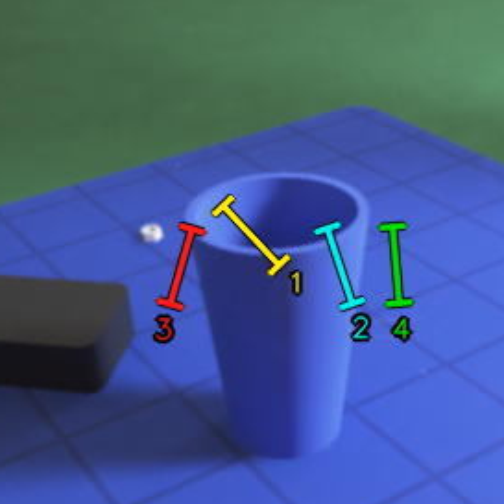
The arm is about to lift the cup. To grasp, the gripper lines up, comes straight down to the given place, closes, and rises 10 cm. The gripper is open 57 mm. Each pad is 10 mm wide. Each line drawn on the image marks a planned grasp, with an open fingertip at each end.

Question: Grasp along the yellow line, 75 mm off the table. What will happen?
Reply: It's held firmly, and lifts cleanly.
